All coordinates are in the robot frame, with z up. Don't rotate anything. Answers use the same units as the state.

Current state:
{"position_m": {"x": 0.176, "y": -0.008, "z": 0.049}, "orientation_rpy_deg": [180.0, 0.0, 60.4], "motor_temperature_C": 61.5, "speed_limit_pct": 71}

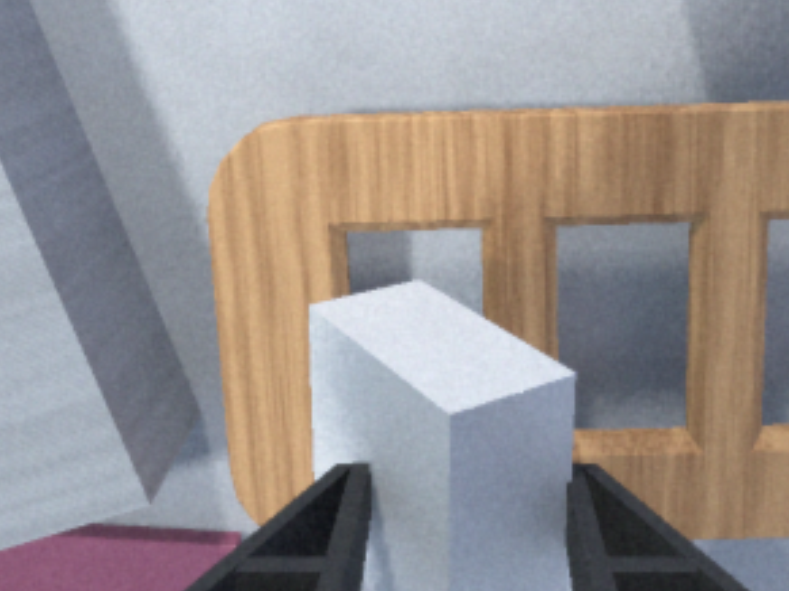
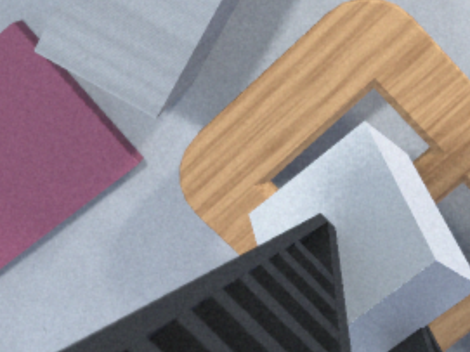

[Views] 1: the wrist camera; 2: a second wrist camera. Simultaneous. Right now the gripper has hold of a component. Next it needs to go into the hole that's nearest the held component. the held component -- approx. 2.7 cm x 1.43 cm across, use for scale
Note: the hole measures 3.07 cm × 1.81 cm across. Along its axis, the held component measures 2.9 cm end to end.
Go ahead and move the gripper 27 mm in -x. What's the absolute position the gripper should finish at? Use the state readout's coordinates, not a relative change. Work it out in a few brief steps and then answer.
Now at {"x": 0.176, "y": -0.008, "z": 0.049}
Move by {"x": -0.027, "y": 0.000, "z": 0.000}
x: 0.176 - 0.027 = 0.149
y: -0.008 + 0.000 = -0.008
z: 0.049 + 0.000 = 0.049
Answer: {"x": 0.149, "y": -0.008, "z": 0.049}
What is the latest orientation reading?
[180.0, 0.0, 60.4]
